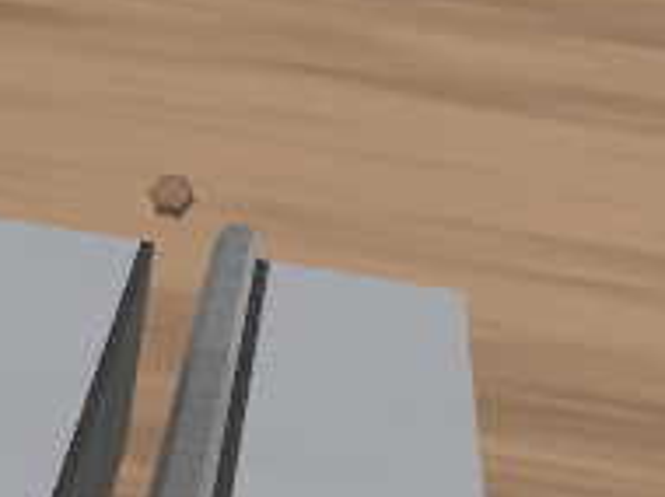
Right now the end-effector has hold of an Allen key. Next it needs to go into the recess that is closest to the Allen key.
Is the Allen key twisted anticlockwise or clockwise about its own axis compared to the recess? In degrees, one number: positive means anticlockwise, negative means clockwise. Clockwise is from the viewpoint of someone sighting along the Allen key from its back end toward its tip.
0
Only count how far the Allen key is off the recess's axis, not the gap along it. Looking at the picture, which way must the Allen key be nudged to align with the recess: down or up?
Down
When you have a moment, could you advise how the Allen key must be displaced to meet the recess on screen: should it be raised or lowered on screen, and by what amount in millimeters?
Lowered, 2 mm
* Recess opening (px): (168, 197)
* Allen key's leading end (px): (238, 245)
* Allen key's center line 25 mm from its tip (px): (216, 344)
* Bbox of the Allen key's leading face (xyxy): [216, 223, 261, 266]
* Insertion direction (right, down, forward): [0.09, -0.07, 0.99]
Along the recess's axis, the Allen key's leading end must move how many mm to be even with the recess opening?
Can't tell exactly when looking along the axis: roughly 19 to 40 mm. A look from the side would help.
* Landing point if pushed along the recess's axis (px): (255, 168)
